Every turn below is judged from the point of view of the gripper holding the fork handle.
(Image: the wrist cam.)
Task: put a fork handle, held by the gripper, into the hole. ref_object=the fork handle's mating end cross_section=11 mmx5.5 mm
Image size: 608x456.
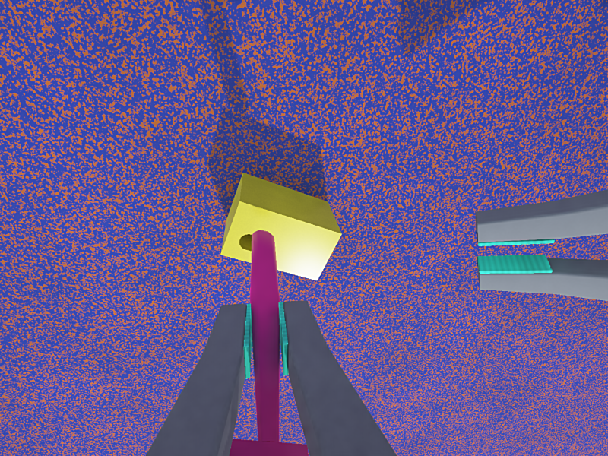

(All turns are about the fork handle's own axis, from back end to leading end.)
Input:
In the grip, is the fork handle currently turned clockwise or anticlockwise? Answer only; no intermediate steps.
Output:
clockwise
